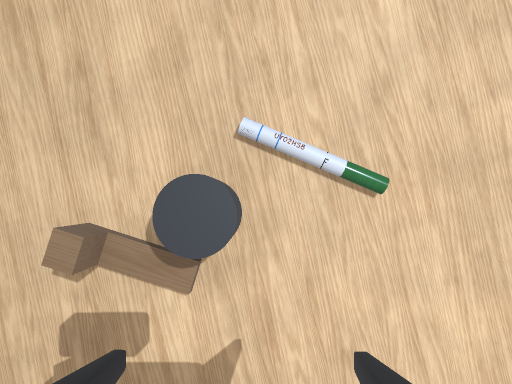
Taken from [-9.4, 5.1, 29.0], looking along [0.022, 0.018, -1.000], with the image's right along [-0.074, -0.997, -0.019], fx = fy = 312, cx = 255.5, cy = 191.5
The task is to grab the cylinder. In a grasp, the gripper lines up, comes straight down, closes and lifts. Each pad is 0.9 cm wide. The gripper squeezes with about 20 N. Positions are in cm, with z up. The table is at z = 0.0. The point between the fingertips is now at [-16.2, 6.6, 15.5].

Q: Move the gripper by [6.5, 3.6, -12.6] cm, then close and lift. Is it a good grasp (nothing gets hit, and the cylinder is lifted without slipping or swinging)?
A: Yes.

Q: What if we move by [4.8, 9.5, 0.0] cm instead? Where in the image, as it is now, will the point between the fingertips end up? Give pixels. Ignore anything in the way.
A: [14, 264]

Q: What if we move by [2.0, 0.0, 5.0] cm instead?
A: [220, 381]

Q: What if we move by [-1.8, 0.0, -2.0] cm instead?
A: [244, 376]
